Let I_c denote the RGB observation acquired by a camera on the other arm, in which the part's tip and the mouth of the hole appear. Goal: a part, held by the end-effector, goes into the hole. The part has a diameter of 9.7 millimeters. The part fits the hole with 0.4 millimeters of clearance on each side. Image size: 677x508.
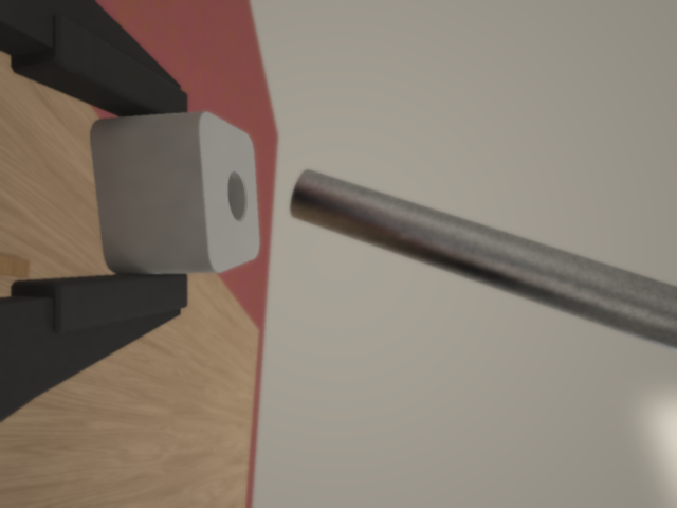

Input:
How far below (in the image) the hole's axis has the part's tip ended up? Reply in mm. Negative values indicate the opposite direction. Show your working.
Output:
Tip at x=301, y=193, hole at x=238, y=195
Gap along the axis ≈ 15.8 mm
Pushed straight in, it lands at x=222, y=197
Its miss has a component of 0.7 px down in the image
Scale that way ≈ 4.91 px/mm
Offset = 0.7 / 4.91 = 0.1 mm
Answer: 0.1

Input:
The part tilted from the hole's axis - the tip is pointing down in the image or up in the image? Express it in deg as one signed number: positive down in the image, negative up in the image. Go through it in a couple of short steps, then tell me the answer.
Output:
Tip at x=301, y=193
50 mm back along its center line: x=577, y=285
If it were straight, that would be at x=581, y=182
The difference has a component of 97.8 px down in the image
At about 5.88 px/mm, that's 97.8 / 5.88 = 16.6 mm
Its back end leans asin(16.6 / 50) = 19° that way, so its tip points up in the image
Answer: -19

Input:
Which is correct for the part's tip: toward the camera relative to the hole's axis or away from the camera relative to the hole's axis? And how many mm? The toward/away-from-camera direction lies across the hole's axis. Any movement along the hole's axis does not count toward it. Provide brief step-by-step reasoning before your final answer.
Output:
Tip at x=301, y=193, hole at x=238, y=195
Gap along the axis ≈ 15.8 mm
Pushed straight in, it lands at x=222, y=197
Its miss has a component of 16.0 px toward the camera
Scale that way ≈ 1.89 px/mm
Offset = 16.0 / 1.89 = 8.5 mm
Answer: Toward, 8.5 mm

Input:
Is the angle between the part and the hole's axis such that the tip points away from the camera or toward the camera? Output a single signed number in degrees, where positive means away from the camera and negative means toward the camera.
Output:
10

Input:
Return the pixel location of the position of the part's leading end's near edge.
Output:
x=292, y=192

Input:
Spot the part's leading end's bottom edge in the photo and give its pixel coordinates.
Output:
x=295, y=217

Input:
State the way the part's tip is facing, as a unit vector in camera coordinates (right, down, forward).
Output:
[-0.92, -0.33, 0.20]

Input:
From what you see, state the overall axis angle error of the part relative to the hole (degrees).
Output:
22°
